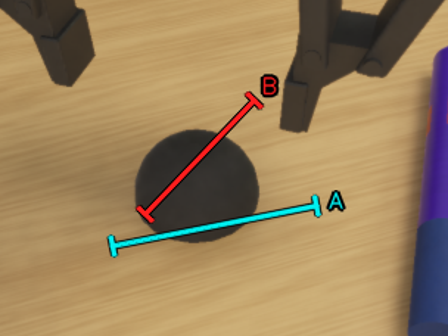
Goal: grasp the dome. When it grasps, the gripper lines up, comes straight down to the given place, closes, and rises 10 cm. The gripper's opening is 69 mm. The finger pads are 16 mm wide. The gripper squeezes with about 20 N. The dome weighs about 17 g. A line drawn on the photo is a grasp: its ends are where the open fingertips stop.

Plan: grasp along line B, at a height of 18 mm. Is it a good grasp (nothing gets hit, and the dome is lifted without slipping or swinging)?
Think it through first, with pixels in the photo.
Open fingertips: (145, 214) and (254, 100)
Way in: clear.
The fingers overlap it by 6 mm from their tips.
They meet a corner or a slope.
That's too steep for friction to hold.
Answer: No
